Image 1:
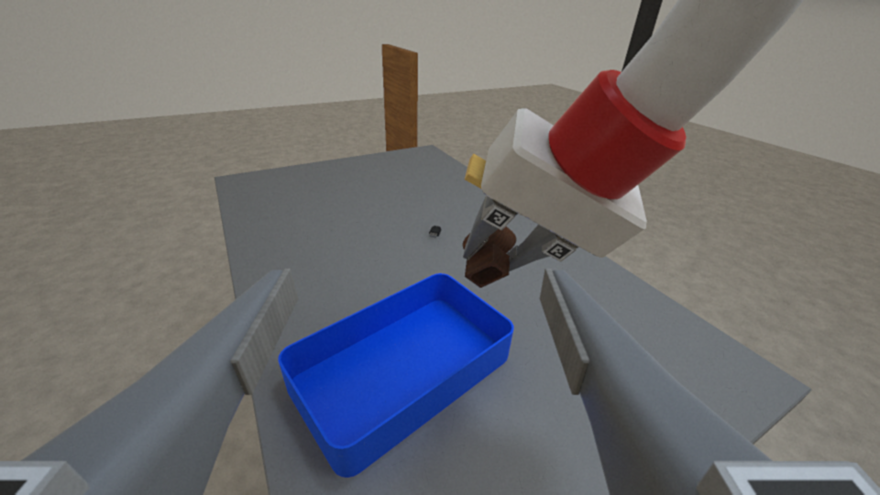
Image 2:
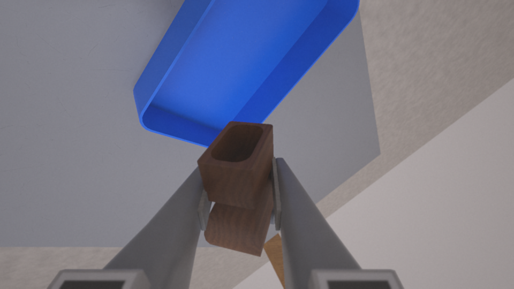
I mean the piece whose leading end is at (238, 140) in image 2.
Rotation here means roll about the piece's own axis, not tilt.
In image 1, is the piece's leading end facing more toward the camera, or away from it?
Toward
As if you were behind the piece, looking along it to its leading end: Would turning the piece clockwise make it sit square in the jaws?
Yes
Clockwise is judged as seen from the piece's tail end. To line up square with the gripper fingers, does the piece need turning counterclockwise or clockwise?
Clockwise
